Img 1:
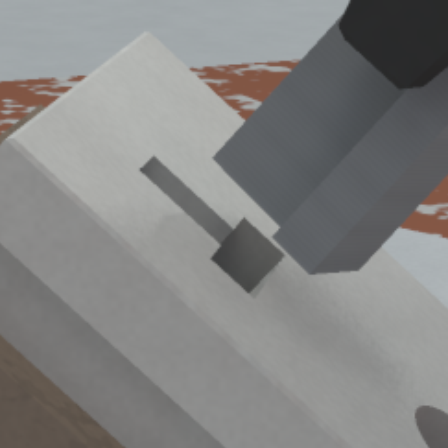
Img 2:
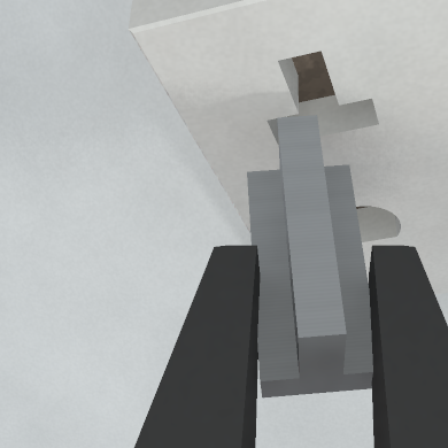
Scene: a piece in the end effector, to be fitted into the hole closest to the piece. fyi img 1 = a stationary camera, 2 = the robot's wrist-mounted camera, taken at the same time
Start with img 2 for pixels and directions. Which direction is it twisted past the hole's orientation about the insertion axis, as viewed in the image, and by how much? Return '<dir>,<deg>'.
clockwise,15

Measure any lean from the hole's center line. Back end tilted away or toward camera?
toward

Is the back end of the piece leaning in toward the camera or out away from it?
toward

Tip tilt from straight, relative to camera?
2° away from the camera.

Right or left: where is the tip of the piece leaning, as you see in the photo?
left

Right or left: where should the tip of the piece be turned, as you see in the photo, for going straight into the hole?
right

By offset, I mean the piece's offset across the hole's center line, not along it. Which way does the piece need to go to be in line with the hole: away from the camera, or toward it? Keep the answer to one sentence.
It needs to go toward the camera.

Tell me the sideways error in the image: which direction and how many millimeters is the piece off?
Left, 2 mm
